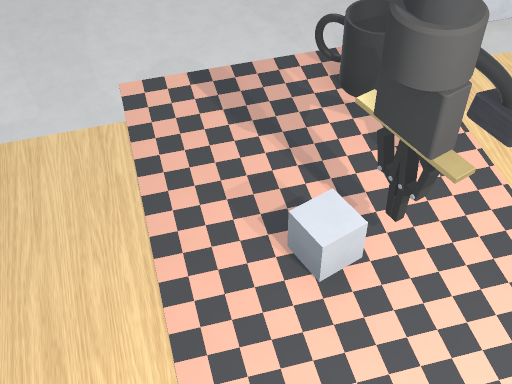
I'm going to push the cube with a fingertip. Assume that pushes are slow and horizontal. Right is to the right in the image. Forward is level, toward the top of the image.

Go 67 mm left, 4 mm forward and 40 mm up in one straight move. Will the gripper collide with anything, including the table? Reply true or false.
false
